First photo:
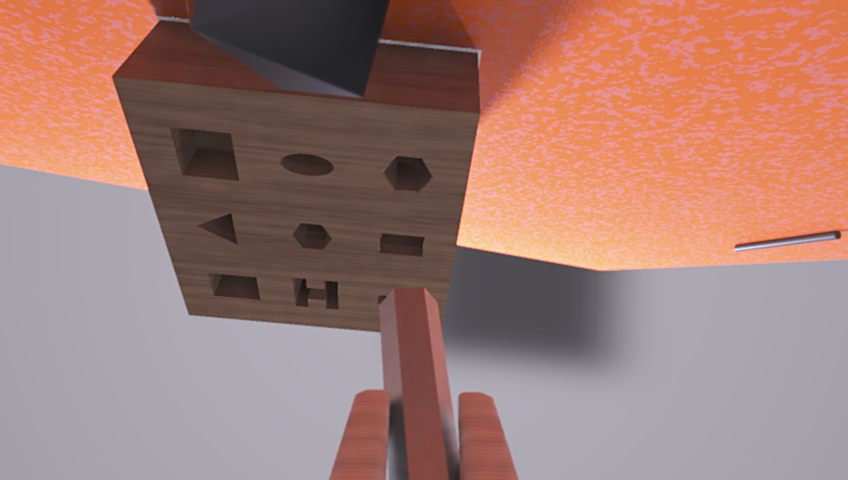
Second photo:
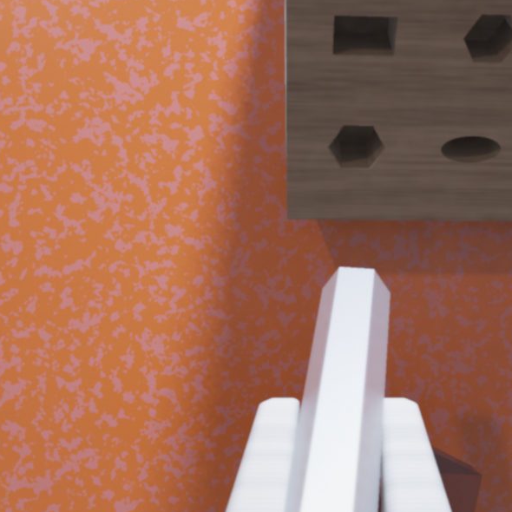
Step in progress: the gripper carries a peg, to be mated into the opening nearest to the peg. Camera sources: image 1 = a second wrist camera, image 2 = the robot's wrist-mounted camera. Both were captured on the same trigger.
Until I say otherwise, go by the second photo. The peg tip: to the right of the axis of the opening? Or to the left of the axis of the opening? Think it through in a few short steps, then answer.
Leading end at (356, 290), opening at (357, 147)
Gap along the axis ≈ 35.8 mm
Pushed straight in, it lands at (343, 157)
Its miss has a component of 14.7 px to the left
Scale that way ≈ 5.5 px/mm
Offset = 14.7 / 5.5 = 2.7 mm
Answer: left

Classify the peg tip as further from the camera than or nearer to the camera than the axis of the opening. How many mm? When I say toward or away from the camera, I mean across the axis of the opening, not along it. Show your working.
The second photo: leading end at (356, 290), opening at (357, 147)
The first photo: leading end at (408, 304), opening at (407, 174)
Let g be the gap along the axis, d the offset away from the second photo's camera, and s the offset to the right in the second photo
s ≈ -2.7 mm
In the second photo it looks 19.6 mm out along the axis: 0.51 g + 0.86 d + 0.02 s = 19.6
In the first photo it looks 20.7 mm out along the axis: 0.62 g - 0.77 d + 0.13 s = 20.7
Solving: g = 35.9 mm, d = 1.6 mm
Answer: further, 1.6 mm

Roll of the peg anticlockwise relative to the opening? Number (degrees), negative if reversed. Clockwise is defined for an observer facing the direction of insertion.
2

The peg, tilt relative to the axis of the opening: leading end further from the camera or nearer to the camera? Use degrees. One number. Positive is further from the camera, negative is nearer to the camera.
1

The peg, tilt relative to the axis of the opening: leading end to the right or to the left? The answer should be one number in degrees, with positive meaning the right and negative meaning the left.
8

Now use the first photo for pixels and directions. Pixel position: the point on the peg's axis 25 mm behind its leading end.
(423, 453)

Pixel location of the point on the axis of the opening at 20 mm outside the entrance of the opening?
(400, 242)

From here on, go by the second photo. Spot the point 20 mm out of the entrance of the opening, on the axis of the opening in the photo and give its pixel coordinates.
(365, 213)

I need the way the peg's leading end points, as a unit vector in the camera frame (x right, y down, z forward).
[0.10, -0.59, 0.80]

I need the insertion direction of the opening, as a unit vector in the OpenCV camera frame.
[-0.04, -0.61, 0.79]

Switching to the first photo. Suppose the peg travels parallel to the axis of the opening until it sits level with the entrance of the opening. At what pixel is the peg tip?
(419, 168)

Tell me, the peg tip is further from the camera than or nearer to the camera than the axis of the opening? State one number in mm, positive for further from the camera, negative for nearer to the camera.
-2.0

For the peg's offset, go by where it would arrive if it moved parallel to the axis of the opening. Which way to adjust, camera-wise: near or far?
Far.
